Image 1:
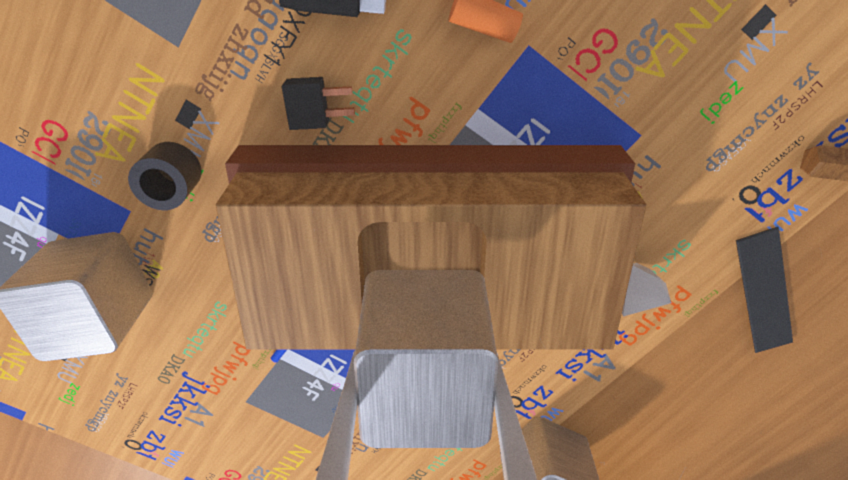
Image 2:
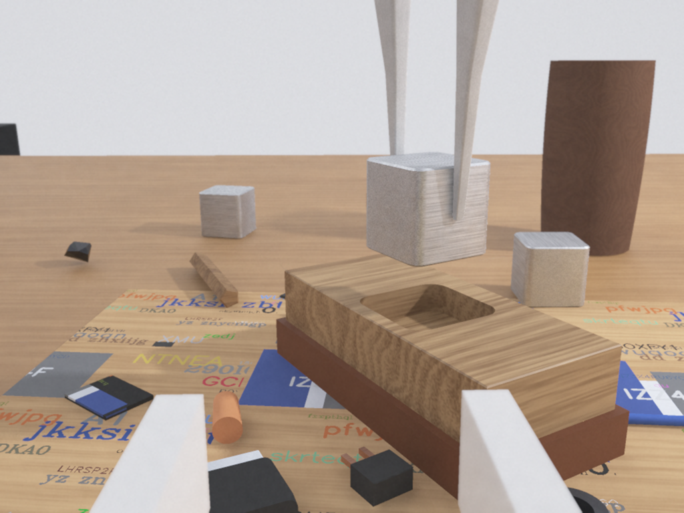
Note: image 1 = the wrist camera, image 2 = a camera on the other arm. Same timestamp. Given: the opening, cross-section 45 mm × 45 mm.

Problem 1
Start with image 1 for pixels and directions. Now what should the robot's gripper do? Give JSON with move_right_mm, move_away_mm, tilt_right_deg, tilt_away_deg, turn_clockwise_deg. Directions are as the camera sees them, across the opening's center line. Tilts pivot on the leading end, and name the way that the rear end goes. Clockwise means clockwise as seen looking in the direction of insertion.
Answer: {"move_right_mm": -0.9, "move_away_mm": 0.8, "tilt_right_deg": 0, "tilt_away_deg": 0, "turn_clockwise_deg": 0}
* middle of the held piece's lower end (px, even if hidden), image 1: [424, 316]
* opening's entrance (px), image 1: [422, 276]
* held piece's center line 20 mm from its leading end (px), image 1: [425, 358]
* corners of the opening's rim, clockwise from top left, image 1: [356, 222], [488, 222], [481, 324], [363, 324]
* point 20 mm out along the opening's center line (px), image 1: [422, 310]
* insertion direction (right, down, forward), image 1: [0.00, -0.52, 0.86]
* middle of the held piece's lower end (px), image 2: [424, 250]
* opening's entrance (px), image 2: [426, 305]
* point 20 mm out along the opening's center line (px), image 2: [427, 259]
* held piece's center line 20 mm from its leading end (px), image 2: [426, 202]
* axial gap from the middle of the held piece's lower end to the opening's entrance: 23.7 mm
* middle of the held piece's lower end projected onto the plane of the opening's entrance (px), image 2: [423, 304]
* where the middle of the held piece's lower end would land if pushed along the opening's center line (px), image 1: [424, 274]
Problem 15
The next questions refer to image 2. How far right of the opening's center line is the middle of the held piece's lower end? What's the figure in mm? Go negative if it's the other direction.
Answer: -1.2
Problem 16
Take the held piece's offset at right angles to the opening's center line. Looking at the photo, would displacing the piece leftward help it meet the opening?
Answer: No
